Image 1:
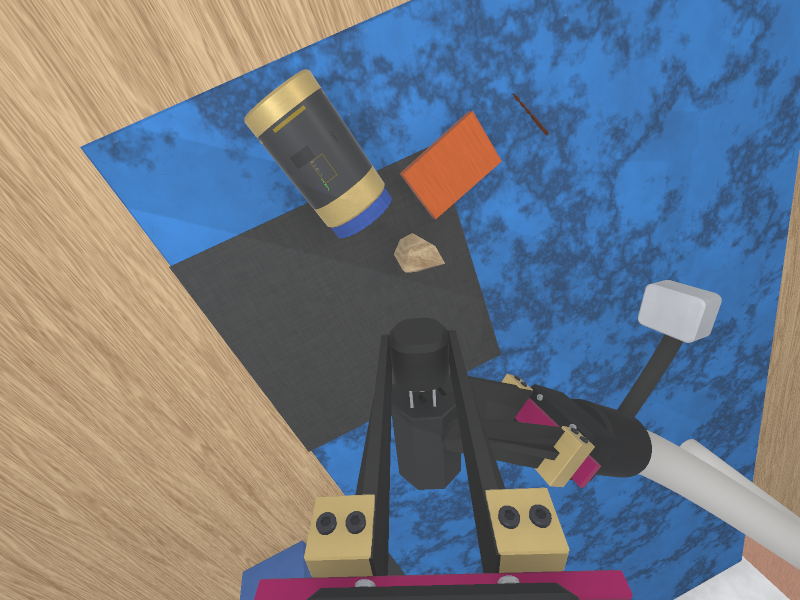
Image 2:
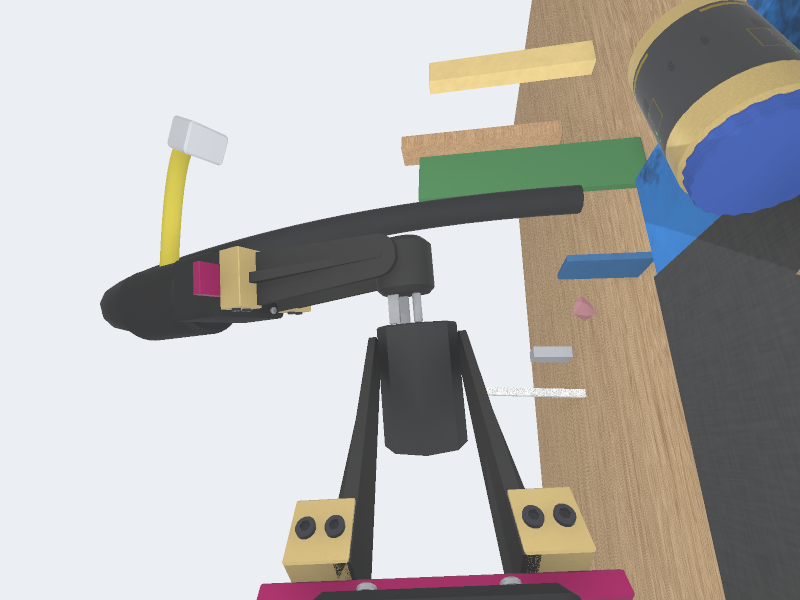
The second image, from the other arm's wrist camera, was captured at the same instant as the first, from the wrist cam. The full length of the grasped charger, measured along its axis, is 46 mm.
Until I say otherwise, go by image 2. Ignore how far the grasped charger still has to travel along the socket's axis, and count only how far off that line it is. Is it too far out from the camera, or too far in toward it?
Too far out from the camera, 5.9 mm.
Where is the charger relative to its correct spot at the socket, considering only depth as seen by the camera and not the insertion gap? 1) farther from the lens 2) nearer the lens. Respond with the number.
1
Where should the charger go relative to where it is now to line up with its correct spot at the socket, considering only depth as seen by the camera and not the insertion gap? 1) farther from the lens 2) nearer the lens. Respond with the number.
2
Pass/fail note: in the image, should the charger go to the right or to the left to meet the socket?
To the right
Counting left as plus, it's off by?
5.2 mm
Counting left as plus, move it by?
-5.2 mm
